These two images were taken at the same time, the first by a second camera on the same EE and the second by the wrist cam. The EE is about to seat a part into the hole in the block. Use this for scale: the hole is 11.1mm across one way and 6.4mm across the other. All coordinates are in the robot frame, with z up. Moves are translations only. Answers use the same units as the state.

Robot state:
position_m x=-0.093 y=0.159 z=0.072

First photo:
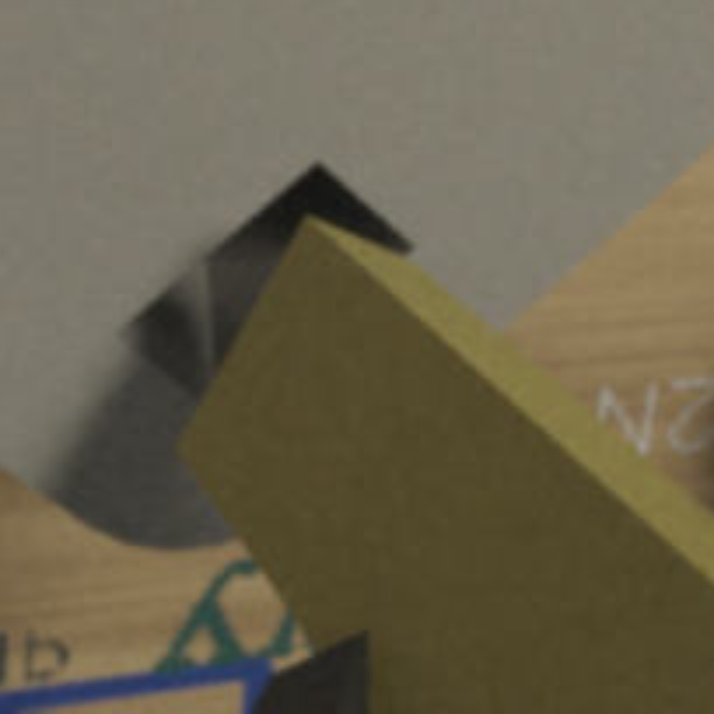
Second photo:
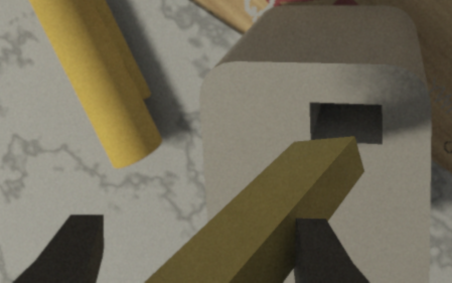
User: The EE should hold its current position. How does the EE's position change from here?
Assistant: x=0.000 y=0.000 z=0.000
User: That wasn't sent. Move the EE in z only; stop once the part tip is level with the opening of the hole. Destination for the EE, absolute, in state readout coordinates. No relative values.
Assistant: x=-0.093 y=0.159 z=0.064
